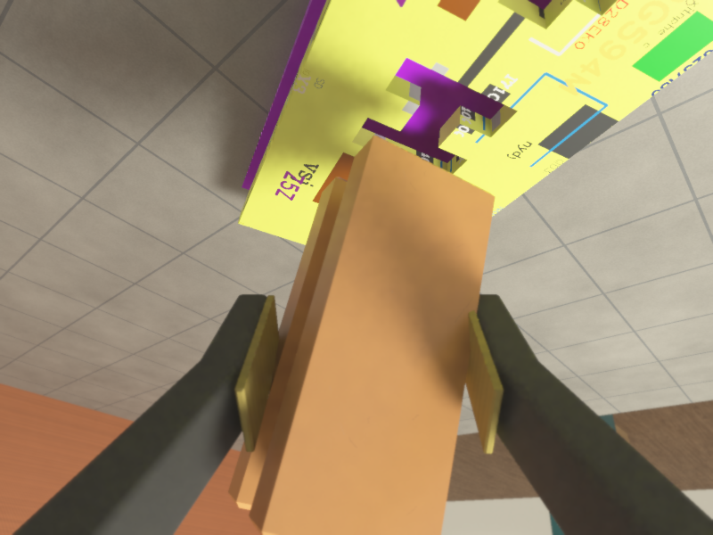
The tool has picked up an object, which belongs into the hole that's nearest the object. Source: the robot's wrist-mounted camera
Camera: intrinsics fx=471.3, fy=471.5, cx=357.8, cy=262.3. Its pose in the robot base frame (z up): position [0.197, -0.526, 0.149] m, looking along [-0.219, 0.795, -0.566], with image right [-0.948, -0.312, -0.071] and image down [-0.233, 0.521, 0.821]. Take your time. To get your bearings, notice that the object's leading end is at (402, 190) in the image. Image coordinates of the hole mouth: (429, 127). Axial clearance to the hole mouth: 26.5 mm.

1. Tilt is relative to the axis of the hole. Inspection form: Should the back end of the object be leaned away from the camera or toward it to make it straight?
The back end should be leaned 7° toward the camera.

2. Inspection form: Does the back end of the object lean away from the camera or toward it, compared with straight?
The back end leans 7° away from the camera.

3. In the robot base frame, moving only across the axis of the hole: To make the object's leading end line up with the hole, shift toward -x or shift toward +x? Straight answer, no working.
-x

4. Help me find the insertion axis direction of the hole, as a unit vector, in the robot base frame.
[-0.01, -0.11, -0.99]

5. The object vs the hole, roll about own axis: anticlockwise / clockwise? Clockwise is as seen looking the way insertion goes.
Clockwise

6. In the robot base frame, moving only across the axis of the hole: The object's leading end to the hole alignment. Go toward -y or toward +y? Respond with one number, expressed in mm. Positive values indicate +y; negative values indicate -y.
0

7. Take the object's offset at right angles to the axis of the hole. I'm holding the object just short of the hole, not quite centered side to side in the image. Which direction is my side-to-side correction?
Rightward.

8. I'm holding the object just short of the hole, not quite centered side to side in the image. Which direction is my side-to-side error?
Leftward.

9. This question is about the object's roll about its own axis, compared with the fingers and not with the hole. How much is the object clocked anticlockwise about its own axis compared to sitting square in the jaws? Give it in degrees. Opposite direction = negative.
-26

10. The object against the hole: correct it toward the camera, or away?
away

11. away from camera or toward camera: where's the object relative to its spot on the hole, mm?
toward camera, 2 mm

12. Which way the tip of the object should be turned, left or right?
It should be turned to the left.

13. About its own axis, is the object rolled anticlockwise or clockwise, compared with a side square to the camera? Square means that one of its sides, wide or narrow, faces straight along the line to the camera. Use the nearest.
Clockwise

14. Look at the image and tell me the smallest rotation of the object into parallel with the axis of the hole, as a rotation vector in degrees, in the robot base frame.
[9, -5, 0]

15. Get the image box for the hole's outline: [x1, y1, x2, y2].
[356, 58, 508, 179]

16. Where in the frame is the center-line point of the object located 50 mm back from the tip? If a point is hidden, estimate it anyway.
(359, 367)

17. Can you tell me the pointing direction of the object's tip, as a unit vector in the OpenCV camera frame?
[0.24, -0.90, 0.36]

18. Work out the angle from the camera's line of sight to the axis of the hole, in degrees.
45°

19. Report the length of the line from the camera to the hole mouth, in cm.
15.2 cm

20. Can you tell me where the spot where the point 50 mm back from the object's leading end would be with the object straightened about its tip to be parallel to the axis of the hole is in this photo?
(387, 366)

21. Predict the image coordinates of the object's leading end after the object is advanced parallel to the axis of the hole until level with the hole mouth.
(409, 121)
